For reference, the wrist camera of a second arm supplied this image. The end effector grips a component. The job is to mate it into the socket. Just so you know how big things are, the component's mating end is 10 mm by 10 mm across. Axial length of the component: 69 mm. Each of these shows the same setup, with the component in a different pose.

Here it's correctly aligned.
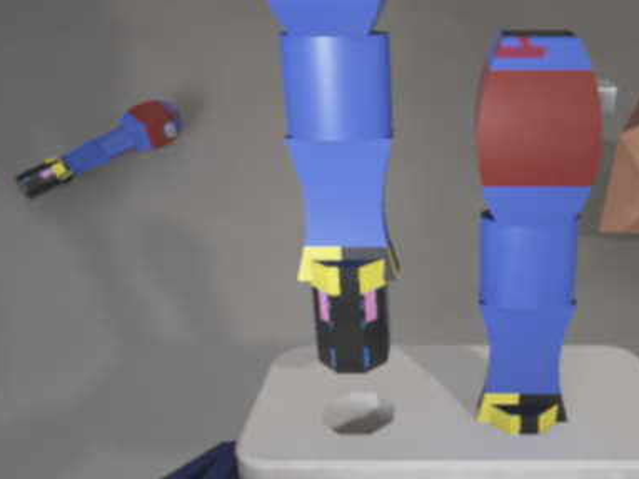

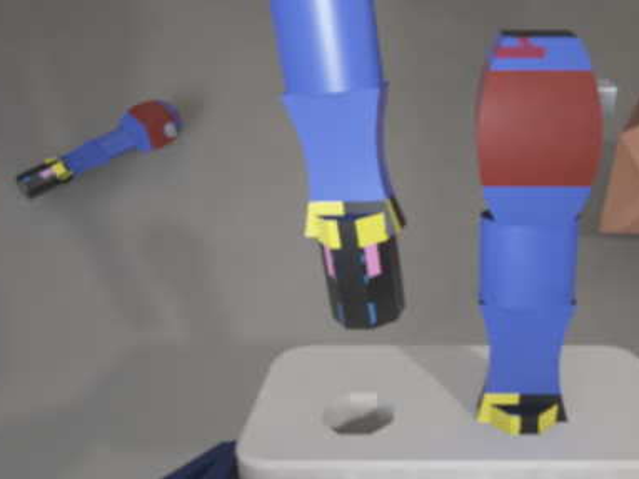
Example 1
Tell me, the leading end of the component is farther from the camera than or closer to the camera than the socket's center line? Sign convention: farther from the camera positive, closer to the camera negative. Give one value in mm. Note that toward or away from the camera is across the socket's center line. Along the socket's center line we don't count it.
2.9
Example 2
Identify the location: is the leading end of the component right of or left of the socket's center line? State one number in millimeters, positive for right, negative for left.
2.5
